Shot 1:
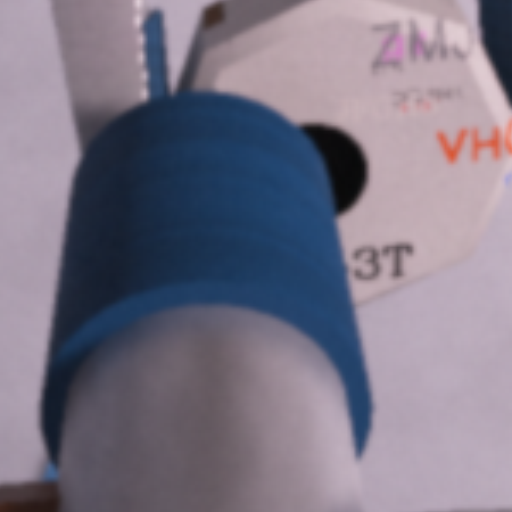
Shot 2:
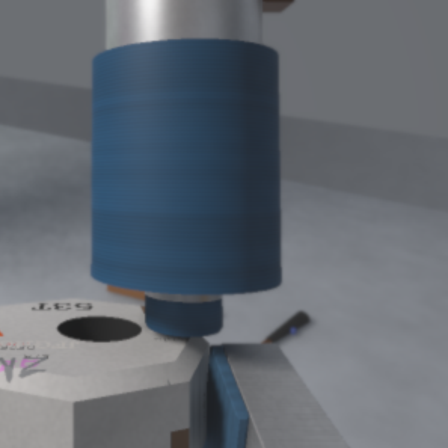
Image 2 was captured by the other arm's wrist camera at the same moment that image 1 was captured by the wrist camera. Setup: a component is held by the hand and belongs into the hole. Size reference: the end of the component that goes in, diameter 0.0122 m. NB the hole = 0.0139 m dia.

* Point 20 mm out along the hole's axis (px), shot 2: x=99, y=205
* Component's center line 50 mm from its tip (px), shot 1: x=208, y=480
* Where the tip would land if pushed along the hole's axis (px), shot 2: x=183, y=333
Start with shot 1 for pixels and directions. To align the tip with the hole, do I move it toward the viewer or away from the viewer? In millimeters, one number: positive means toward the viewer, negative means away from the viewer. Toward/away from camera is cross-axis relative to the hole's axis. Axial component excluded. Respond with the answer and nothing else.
-2.9
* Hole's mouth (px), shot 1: x=311, y=174
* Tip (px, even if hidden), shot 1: x=199, y=169
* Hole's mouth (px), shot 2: x=99, y=328
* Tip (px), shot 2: x=183, y=327
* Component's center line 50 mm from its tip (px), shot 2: x=182, y=16
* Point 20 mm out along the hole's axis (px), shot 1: x=329, y=266
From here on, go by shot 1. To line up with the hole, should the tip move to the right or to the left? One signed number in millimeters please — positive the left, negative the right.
-13.1
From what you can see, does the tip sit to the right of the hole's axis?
No
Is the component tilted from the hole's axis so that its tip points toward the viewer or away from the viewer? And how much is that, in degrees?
Toward, 2°
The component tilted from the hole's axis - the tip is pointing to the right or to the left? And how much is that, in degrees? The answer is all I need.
0°
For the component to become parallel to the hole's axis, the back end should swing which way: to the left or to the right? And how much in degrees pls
0°
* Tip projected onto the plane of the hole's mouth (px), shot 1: x=198, y=166
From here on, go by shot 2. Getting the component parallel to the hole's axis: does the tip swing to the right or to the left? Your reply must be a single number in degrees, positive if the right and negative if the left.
0
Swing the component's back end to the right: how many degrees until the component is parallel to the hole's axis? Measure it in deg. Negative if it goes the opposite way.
0
